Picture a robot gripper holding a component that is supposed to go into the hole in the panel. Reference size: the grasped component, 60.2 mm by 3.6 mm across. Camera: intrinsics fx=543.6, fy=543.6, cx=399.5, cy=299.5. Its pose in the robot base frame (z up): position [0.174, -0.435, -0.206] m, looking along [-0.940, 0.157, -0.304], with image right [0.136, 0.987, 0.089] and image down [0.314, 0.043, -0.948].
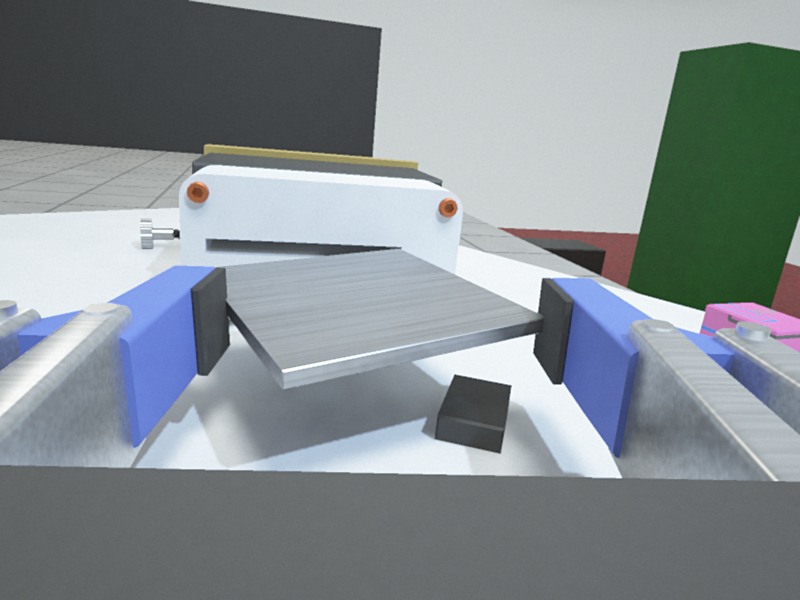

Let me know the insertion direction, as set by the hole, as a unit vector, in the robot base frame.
[-1.00, -0.06, 0.00]
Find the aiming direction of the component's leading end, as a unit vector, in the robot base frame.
[-0.92, -0.39, 0.01]
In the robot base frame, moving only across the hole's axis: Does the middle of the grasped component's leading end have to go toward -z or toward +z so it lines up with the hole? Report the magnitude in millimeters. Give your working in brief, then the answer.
Move to the right ≈ 0.0 mm, along [-0.06, 0.99, 0.09]
Move toward the bottom of the picture ≈ 0.2 mm, along [-0.01, 0.09, -1.00]
z: 0.0 × 0.09 + 0.2 × -1.0 = -0.2 mm
=> -z, 0.2 mm
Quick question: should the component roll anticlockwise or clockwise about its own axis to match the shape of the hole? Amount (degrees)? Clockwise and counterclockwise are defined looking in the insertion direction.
clockwise, 3°
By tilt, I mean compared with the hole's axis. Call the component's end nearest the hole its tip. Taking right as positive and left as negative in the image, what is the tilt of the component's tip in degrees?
-19°
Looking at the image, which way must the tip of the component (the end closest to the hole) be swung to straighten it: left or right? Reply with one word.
right
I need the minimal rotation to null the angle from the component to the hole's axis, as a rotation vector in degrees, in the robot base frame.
[0, 0, -19]
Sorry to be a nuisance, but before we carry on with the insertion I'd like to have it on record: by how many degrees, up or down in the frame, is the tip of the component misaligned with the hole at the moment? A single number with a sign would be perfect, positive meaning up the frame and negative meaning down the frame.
+2°
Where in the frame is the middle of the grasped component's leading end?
x=309, y=263
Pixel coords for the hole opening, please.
x=307, y=250
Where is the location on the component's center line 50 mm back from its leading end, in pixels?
x=396, y=323
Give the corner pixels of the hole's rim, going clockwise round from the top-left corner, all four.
x=205, y=238, x=401, y=246, x=400, y=261, x=205, y=253
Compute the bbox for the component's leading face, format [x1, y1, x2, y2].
[200, 248, 399, 281]
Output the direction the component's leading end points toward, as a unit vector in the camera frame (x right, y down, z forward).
[-0.51, -0.31, 0.80]
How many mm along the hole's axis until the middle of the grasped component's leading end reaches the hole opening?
Can't tell exactly when looking along the axis: roughly 5 to 24 mm. A look from the side would help.
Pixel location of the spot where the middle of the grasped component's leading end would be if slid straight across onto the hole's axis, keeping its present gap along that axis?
x=309, y=264
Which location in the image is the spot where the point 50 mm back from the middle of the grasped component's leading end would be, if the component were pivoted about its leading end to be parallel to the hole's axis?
x=320, y=325
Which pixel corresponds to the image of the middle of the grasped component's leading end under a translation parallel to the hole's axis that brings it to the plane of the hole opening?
x=307, y=249
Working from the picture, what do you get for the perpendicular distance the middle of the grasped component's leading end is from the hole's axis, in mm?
0.2 mm
